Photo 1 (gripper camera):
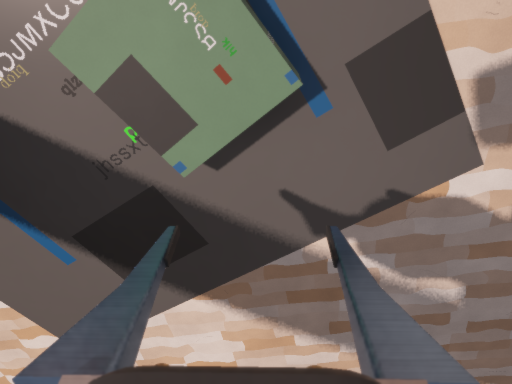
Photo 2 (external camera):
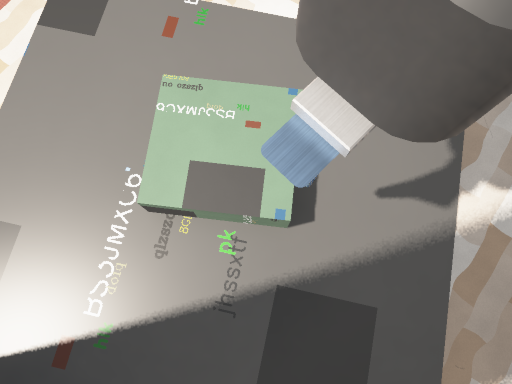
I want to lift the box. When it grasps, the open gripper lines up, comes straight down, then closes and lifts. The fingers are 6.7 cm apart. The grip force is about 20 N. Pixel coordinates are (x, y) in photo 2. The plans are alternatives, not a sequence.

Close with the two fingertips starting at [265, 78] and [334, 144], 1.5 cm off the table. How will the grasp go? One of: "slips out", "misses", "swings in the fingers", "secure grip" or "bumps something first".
slips out

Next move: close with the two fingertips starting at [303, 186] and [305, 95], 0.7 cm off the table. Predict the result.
The fingers miss it, and close on air.

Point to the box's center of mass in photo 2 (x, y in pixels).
[224, 151]
